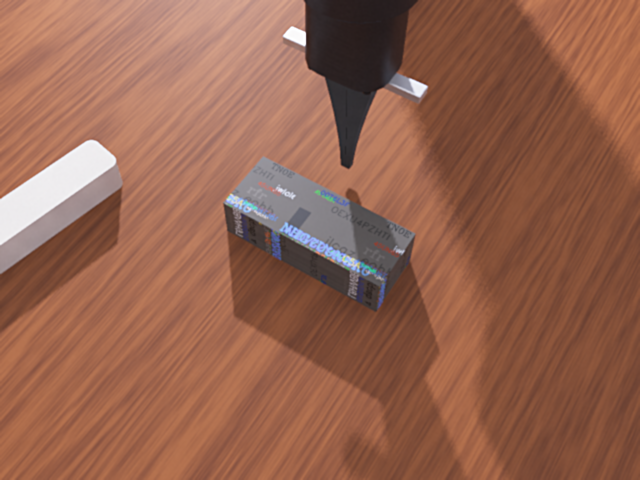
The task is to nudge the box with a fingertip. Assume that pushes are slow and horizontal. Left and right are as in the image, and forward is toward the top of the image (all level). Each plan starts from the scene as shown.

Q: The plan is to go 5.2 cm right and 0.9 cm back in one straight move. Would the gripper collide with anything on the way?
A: No

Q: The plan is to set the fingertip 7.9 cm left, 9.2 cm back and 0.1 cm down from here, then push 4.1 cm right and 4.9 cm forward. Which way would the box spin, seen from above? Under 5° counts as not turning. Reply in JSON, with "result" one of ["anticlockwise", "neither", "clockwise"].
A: {"result": "clockwise"}

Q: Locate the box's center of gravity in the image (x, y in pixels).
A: (318, 232)

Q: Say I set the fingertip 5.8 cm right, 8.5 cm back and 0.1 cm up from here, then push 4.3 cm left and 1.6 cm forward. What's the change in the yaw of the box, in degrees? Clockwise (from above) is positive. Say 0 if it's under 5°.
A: 0

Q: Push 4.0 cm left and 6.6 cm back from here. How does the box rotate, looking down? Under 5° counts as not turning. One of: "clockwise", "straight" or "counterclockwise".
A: counterclockwise

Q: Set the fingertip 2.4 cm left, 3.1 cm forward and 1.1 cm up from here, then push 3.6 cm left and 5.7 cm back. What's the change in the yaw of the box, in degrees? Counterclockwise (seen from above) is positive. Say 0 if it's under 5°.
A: 15
